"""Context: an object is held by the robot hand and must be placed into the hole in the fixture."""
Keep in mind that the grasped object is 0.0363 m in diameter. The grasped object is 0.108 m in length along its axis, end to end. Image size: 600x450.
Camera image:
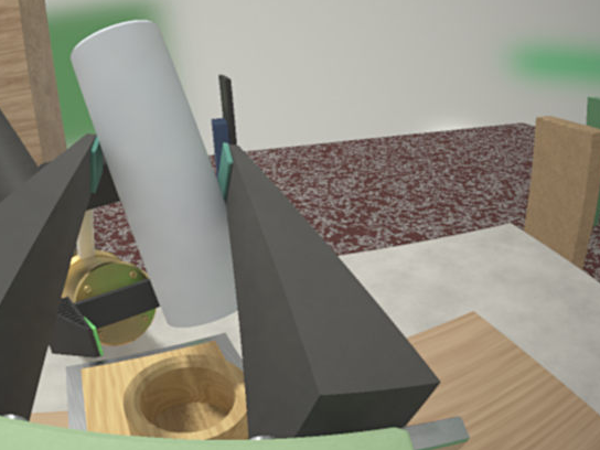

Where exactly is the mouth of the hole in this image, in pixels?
(186, 394)

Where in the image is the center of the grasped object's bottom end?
(211, 305)

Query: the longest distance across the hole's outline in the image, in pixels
97 px

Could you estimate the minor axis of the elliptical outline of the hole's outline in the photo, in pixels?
65 px

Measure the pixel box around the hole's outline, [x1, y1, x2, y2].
[138, 363, 235, 429]

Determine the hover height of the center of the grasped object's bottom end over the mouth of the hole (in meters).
0.0299 m

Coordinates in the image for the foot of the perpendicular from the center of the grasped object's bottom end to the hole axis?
(179, 335)

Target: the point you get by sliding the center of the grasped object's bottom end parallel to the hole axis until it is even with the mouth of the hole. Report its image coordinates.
(215, 363)

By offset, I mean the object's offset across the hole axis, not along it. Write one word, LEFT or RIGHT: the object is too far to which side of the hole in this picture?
RIGHT

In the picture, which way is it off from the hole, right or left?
right

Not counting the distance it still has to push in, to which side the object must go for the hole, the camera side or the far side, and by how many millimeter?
To the camera side, 17.2 mm.

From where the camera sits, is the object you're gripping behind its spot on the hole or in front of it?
Behind

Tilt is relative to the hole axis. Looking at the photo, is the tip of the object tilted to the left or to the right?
To the right.

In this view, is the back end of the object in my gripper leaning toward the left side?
Yes

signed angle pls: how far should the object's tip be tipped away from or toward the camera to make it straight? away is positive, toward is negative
+15°

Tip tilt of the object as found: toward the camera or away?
As found, the tip is tilted 15° toward the camera.
